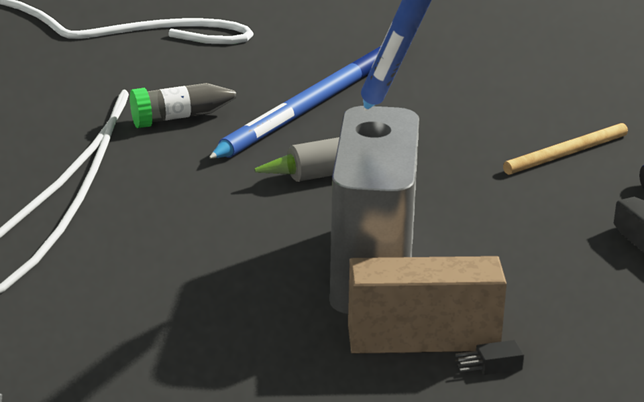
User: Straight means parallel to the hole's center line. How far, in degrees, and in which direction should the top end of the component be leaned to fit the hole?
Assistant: 13° to the left
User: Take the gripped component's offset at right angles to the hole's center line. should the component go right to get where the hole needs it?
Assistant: yes
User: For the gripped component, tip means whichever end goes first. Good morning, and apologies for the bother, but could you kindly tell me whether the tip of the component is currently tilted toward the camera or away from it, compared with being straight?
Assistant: Away
